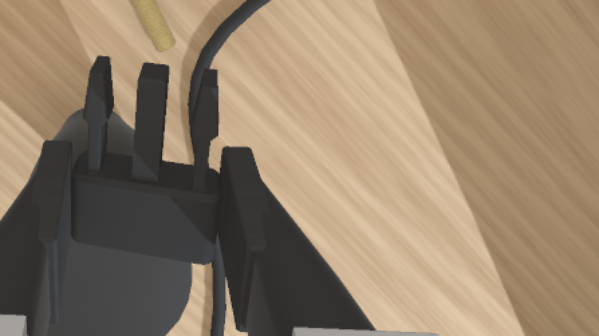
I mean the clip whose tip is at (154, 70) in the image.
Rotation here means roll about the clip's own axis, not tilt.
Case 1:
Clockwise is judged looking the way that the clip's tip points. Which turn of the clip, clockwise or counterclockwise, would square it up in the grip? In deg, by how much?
clockwise, 9°
